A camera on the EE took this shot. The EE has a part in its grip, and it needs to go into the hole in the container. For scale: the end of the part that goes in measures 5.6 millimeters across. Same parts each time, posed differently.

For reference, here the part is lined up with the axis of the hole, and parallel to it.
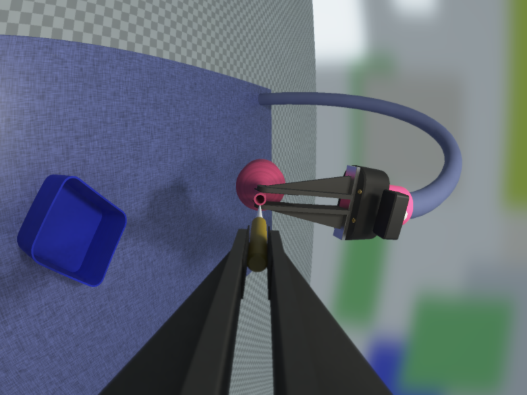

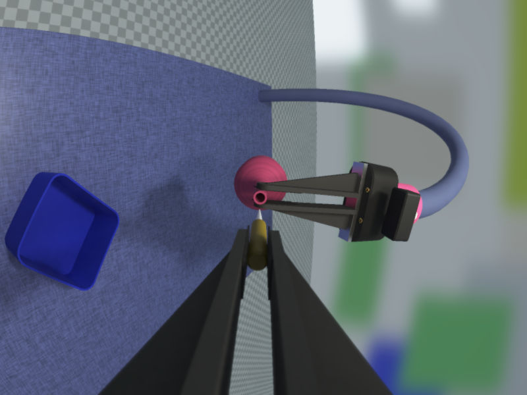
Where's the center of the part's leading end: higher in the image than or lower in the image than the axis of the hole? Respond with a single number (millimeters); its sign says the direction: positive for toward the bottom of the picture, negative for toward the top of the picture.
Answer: 8.9
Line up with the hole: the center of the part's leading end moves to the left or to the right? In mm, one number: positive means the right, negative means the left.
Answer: 0.6
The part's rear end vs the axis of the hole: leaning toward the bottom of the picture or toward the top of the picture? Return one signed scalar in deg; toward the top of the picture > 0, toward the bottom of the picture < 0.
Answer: 2
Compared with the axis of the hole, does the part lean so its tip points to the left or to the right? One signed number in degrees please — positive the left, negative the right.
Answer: 0
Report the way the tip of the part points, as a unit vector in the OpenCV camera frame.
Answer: [0.01, -0.14, 0.99]

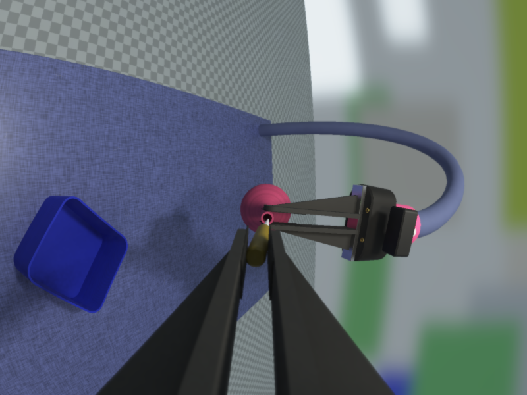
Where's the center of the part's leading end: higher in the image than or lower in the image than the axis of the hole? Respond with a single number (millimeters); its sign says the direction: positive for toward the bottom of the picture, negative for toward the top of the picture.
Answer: -1.4
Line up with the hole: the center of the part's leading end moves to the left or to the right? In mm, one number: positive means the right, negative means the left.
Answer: -0.1
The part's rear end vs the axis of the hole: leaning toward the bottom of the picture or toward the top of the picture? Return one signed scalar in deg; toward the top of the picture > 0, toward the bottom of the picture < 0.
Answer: 0
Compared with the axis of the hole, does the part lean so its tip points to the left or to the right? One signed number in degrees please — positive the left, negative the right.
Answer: -4
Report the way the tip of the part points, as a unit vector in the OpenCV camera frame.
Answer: [0.08, -0.05, 1.00]

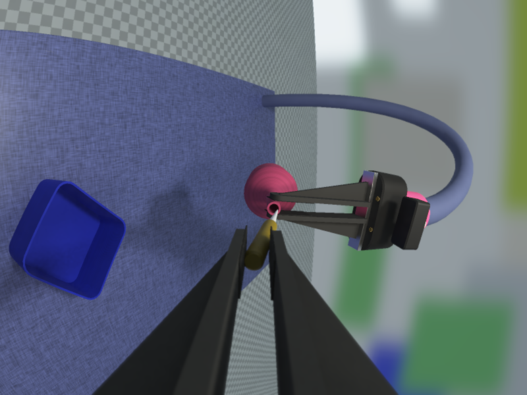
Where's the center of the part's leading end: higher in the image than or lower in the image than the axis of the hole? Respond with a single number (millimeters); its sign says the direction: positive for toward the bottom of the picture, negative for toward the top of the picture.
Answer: 0.6
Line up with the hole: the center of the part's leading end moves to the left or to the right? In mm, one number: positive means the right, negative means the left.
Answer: -2.7
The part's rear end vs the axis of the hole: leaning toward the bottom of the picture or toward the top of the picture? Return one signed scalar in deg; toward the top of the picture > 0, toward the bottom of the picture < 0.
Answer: 2
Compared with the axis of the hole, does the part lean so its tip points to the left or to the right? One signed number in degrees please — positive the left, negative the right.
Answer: -8
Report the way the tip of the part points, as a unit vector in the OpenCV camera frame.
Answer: [0.15, -0.14, 0.98]
